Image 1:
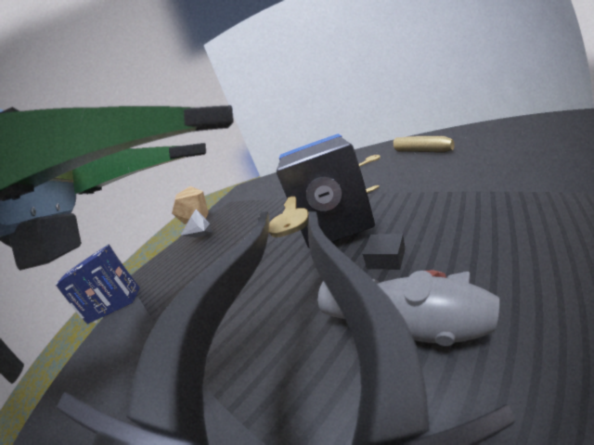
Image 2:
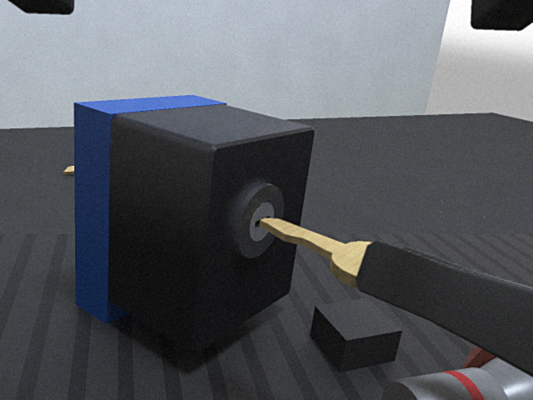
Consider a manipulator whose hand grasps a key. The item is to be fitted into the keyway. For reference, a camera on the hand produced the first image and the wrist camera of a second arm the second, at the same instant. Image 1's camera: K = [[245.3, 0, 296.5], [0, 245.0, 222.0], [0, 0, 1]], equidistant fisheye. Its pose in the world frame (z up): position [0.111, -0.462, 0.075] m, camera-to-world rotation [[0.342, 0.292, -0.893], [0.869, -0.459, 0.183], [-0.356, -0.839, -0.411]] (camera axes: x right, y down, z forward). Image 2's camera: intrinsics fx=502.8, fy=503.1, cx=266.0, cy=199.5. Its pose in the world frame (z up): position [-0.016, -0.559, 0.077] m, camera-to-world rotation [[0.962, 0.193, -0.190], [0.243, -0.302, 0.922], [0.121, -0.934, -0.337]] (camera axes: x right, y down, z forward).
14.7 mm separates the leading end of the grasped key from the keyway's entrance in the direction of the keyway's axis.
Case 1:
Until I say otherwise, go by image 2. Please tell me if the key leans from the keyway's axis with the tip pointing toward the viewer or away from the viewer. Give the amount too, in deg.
0°

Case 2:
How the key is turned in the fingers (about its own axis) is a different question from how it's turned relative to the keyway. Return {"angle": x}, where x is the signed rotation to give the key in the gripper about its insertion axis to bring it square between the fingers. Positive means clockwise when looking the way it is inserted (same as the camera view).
{"angle": 21}

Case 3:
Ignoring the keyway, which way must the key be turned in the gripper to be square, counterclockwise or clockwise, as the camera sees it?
It must be turned clockwise in the gripper.

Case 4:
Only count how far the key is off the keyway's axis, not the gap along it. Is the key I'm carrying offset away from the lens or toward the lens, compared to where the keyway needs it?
It's offset toward the lens.

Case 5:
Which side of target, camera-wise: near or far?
Near.

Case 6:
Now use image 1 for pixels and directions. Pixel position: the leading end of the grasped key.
(290, 198)

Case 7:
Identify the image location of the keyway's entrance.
(323, 194)

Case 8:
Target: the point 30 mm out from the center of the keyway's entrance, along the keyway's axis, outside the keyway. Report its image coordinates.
(328, 210)

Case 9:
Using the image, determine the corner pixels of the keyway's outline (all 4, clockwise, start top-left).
(318, 194), (328, 191), (329, 194), (319, 198)

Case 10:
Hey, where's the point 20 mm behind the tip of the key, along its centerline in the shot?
(289, 210)

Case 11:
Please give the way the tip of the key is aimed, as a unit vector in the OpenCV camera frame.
[0.00, -0.44, 0.90]

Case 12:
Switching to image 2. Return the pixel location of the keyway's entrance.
(262, 221)

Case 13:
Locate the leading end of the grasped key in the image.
(262, 222)

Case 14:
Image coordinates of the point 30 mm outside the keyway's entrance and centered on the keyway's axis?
(338, 251)

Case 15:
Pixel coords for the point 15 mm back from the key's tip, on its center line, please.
(306, 239)

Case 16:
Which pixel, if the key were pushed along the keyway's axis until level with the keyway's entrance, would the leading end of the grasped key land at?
(223, 207)

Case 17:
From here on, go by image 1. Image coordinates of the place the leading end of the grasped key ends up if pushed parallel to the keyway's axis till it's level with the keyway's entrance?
(290, 191)
